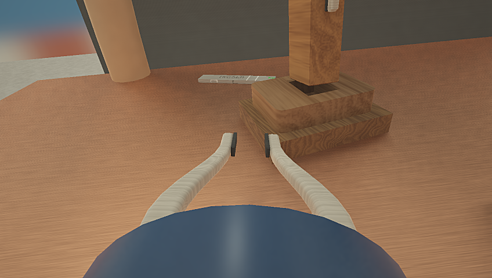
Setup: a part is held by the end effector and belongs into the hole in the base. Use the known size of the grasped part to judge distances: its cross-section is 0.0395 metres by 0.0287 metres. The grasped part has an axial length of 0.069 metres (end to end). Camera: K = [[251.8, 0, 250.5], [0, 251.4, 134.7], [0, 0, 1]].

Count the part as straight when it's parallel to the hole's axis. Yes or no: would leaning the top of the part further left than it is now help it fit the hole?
no
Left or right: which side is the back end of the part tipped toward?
Left
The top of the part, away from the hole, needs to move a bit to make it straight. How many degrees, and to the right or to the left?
2° to the right
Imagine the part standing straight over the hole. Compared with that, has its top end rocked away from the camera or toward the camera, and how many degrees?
Away from the camera, 8 degrees.
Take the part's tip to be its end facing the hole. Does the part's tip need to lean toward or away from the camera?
It needs to lean away from the camera.
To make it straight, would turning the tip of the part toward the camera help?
No
